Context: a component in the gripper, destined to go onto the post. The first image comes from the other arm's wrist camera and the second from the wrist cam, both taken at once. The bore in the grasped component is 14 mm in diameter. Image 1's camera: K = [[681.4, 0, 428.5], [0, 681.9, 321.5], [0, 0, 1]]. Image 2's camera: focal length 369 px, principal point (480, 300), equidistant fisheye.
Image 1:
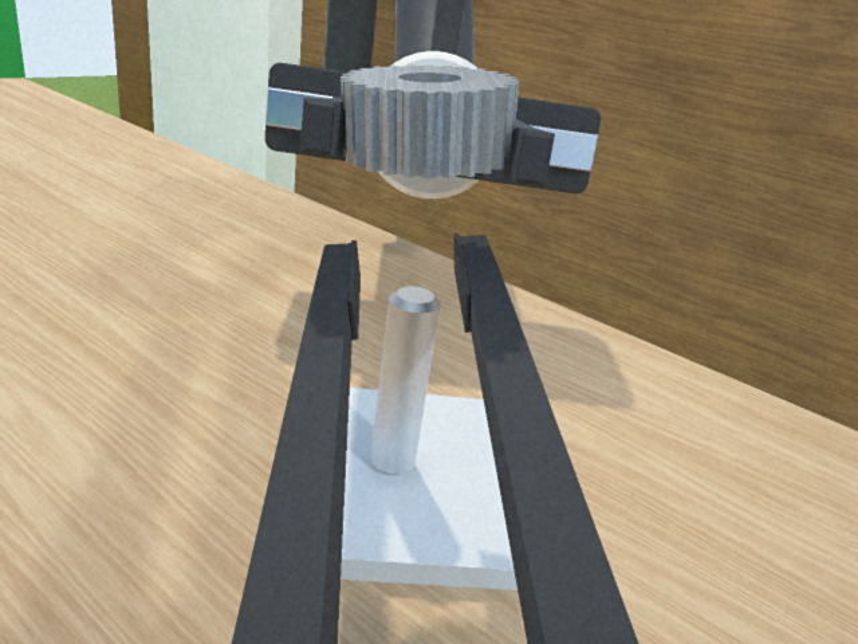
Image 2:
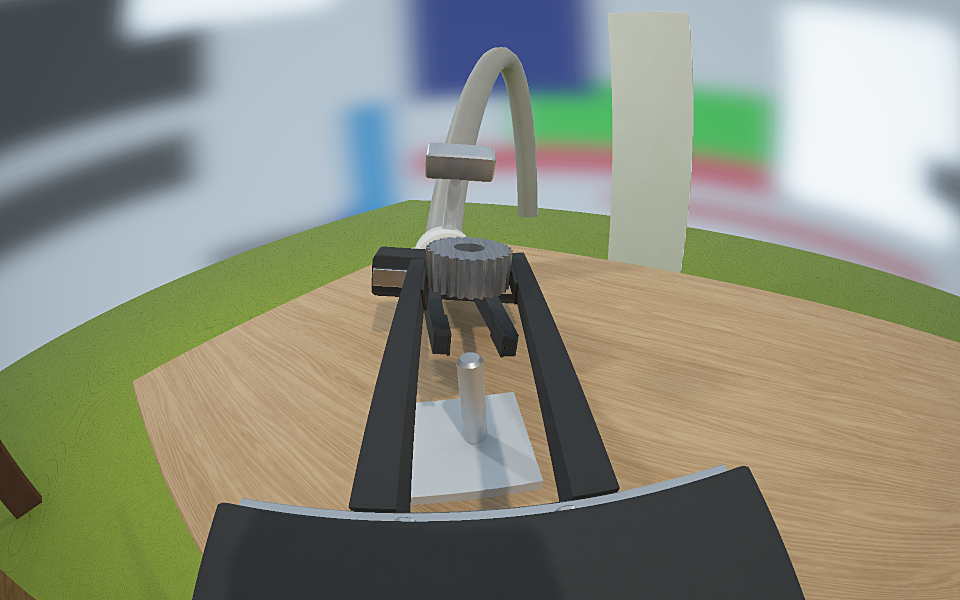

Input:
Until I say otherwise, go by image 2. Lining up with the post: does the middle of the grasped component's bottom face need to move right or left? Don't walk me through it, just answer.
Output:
Left
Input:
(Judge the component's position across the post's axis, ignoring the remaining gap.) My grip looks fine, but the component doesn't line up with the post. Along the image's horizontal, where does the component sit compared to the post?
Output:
To the right of it.
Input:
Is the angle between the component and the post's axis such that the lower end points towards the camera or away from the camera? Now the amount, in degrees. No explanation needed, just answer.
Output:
Towards, 1°
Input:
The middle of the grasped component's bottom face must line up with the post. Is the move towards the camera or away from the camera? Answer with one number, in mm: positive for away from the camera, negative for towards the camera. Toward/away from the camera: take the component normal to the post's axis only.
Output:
-5.0
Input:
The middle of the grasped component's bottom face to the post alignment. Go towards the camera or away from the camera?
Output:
Towards
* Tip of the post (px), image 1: (415, 294)
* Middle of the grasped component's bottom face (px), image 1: (428, 154)
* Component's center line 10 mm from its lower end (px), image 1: (429, 110)
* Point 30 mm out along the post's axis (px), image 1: (430, 184)
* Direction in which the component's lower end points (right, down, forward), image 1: [-0.02, 0.88, 0.47]
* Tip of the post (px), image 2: (469, 357)
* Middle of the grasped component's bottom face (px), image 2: (467, 282)
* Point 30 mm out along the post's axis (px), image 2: (465, 303)
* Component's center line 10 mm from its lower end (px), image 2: (468, 262)
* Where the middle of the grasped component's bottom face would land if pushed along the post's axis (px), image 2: (472, 352)
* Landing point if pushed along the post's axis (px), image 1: (408, 301)
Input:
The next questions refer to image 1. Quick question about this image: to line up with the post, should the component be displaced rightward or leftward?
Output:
It should be displaced rightward.
